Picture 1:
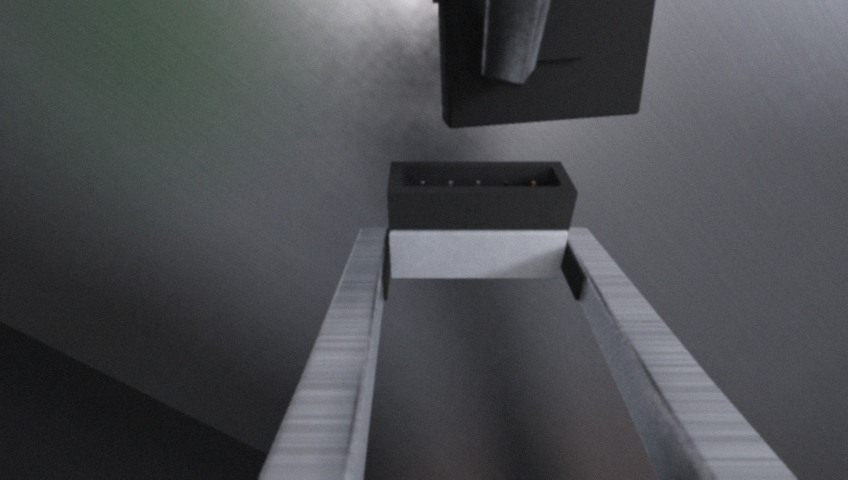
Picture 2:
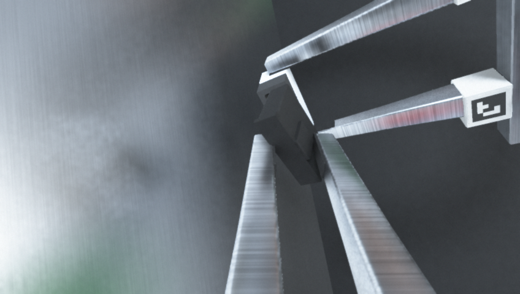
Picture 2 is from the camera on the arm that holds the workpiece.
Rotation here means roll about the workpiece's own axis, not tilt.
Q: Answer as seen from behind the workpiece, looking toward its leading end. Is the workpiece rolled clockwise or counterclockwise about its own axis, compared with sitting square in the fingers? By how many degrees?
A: counterclockwise, 33 degrees
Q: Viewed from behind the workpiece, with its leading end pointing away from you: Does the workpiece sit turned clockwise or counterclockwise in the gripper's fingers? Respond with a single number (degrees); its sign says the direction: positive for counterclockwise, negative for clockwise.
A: 33
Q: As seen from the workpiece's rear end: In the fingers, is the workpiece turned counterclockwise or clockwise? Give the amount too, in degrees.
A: counterclockwise, 33 degrees
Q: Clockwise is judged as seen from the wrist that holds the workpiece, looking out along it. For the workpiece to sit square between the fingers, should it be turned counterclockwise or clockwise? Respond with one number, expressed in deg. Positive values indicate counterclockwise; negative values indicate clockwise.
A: -33
